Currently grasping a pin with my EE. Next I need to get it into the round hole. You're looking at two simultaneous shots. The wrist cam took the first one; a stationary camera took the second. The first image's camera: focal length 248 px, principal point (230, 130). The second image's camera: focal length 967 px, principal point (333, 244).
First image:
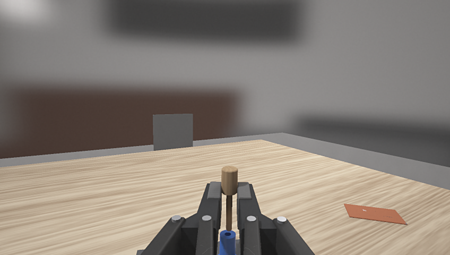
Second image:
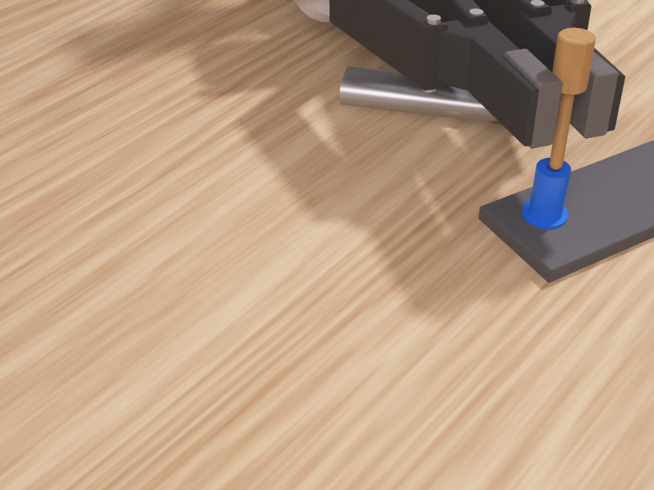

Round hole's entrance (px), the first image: (227, 234)
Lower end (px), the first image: (228, 230)
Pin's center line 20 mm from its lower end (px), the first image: (229, 204)
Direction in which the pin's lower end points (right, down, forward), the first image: [-0.01, 0.98, 0.22]
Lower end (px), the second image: (555, 168)
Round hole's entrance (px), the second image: (553, 167)
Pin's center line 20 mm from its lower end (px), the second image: (564, 113)
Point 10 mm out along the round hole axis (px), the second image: (558, 142)
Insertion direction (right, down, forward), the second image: [-0.01, 0.76, 0.65]
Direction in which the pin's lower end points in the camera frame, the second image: [0.00, 0.79, 0.61]
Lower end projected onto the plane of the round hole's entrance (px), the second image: (554, 171)
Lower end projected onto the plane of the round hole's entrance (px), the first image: (228, 232)

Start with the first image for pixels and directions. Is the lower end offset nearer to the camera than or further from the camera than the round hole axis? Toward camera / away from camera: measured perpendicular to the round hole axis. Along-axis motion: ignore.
Further

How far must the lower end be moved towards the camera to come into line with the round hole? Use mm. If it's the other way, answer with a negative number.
+2.0

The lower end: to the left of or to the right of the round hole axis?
Right

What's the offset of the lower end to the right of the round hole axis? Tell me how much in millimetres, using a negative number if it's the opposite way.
+0.7

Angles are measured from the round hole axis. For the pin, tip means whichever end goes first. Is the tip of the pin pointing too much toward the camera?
No

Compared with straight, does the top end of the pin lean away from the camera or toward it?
toward
